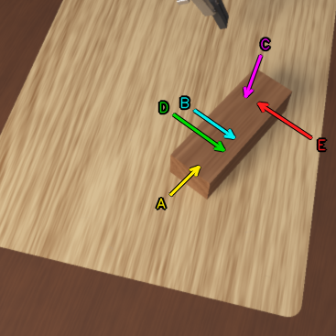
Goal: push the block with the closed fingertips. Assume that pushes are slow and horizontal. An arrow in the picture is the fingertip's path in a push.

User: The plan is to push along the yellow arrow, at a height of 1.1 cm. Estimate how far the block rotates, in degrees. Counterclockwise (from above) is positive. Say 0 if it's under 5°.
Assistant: 0
